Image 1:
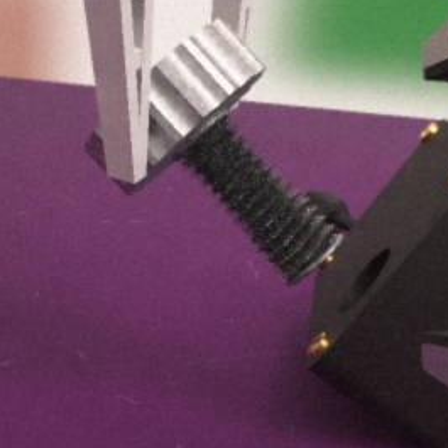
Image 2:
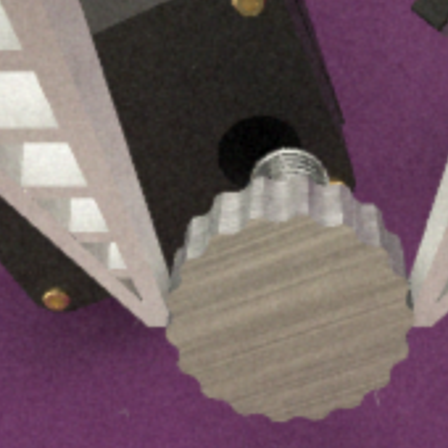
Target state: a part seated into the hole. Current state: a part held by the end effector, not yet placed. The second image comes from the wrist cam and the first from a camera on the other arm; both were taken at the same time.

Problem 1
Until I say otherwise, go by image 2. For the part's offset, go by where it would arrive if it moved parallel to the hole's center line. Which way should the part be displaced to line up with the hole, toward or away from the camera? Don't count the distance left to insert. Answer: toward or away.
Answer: toward
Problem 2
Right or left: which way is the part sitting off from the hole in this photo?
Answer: right
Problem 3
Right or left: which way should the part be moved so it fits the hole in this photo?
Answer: left
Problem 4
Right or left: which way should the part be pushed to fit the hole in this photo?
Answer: It should be pushed to the left.
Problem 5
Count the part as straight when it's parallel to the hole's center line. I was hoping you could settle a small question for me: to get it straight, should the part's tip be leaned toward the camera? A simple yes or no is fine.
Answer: Yes
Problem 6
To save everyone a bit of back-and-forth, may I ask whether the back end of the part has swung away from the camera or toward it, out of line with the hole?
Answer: Toward
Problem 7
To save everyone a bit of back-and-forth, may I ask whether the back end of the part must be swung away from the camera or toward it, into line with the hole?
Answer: Away
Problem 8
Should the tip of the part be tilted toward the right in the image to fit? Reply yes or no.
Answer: no
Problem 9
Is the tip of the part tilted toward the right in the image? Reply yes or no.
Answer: yes
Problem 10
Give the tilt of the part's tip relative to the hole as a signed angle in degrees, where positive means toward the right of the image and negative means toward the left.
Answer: +5°
